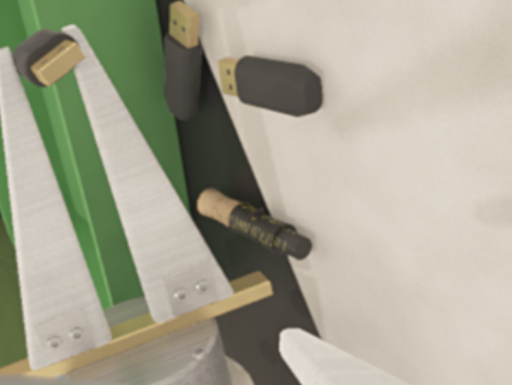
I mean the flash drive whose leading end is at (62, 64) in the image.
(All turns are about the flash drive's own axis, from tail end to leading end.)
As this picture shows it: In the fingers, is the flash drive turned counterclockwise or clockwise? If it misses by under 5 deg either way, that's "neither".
counterclockwise
